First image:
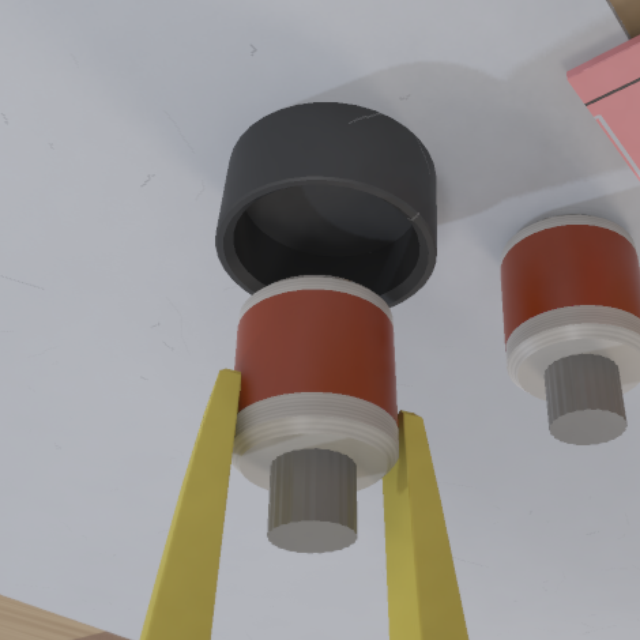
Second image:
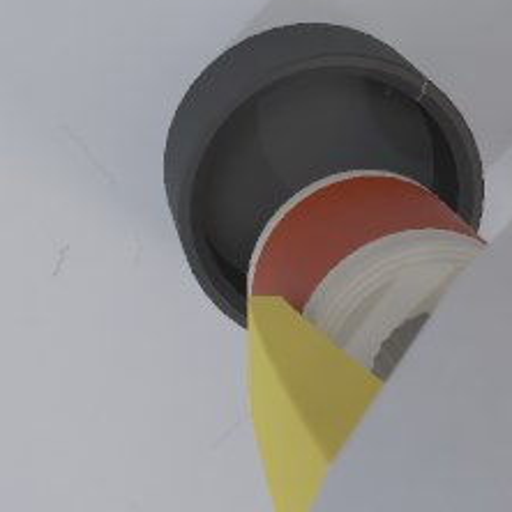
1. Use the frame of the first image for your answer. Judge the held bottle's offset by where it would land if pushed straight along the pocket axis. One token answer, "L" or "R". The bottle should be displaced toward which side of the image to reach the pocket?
R
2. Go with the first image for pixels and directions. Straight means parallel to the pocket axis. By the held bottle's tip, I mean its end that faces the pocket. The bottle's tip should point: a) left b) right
b
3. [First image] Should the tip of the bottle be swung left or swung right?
It should be swung right.
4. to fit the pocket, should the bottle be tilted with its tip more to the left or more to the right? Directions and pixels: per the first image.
right
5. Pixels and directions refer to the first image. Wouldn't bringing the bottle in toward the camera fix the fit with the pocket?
Yes
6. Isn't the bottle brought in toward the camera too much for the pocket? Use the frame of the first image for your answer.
No
